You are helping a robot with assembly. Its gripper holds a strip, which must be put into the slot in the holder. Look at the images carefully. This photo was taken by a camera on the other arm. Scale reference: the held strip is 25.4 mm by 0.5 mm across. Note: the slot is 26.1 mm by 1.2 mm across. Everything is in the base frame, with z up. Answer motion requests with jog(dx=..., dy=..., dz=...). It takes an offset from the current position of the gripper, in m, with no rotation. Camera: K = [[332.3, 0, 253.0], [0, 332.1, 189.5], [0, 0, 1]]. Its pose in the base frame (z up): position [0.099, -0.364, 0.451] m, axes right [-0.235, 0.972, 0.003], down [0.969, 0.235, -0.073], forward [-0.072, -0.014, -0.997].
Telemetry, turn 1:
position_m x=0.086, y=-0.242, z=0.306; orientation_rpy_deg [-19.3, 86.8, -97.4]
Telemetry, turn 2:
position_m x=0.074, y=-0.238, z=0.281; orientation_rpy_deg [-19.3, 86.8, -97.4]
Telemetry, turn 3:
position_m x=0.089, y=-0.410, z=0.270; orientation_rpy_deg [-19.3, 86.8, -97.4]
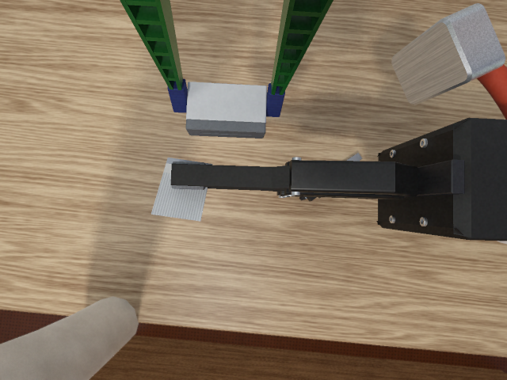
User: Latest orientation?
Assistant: [-19.3, 86.8, -97.4]
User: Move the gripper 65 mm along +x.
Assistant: jog(dx=0.065, dy=0.000, dz=0.000)
